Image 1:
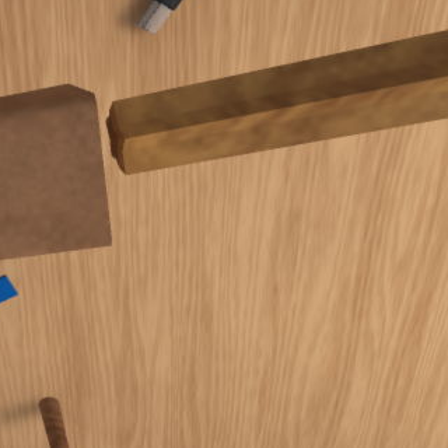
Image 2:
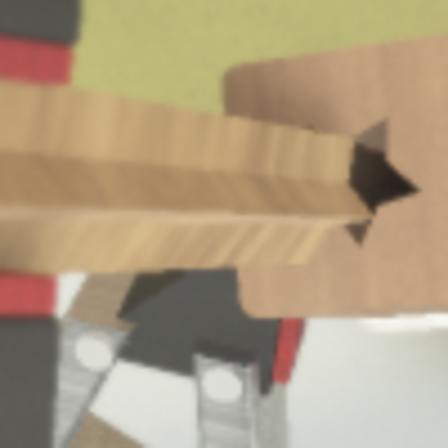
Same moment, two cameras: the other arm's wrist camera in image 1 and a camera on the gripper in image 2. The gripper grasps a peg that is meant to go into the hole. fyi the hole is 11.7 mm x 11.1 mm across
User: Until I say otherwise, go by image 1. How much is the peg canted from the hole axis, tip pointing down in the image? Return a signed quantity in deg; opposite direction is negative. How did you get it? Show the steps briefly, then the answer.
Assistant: Tip at (112, 139)
30 mm back along its center line: (343, 94)
If it were straight, that would be at (337, 100)
The difference has a component of 5.2 px up in the image
At about 7.17 px/mm, that's 5.2 / 7.17 = 0.7 mm
Its tail end leans asin(0.7 / 30) = 1° that way, so its tip points down in the image
So: 1
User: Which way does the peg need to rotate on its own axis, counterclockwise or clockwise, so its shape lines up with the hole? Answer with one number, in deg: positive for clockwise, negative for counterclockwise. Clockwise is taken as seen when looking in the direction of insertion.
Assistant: -9
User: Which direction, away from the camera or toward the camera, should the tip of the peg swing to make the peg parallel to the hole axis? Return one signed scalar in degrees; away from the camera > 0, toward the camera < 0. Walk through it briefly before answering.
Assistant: Tip at (112, 139)
30 mm back along its center line: (343, 94)
If it were straight, that would be at (337, 100)
The difference has a component of 6.8 px toward the camera
At about 4.83 px/mm, that's 6.8 / 4.83 = 1.4 mm
Its tail end leans asin(1.4 / 30) = 3° that way, so its tip points away from the camera
So: -3
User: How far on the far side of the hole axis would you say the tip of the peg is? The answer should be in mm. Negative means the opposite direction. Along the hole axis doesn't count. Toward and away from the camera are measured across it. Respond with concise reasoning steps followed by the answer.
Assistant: Image 1: tip at (112, 139), hole at (87, 157)
Image 2: tip at (313, 193), hole at (352, 177)
Let g be the gap along the axis, d the offset away from image 1's camera, and s the offset downward in image 1
s ≈ -2.2 mm
In image 1 it looks 4.0 mm out along the axis: 0.99 g - 0.16 d = 4.0
In image 2 it looks 2.2 mm across the axis (down is positive): -0.99 d - 0.17 s = 2.2
Solving: g = 3.7 mm, d = -1.8 mm
So: -1.8
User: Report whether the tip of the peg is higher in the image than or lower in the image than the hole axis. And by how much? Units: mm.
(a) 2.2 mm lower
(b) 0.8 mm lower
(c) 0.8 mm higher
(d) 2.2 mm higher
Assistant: d
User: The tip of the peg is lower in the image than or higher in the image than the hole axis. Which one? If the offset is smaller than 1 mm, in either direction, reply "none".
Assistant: higher
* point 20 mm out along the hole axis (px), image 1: (226, 134)
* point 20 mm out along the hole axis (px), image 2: (284, 158)
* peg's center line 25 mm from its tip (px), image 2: (205, 185)
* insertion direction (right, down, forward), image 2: [0.45, 0.10, 0.89]
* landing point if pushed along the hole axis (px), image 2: (325, 196)
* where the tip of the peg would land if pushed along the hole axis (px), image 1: (87, 143)
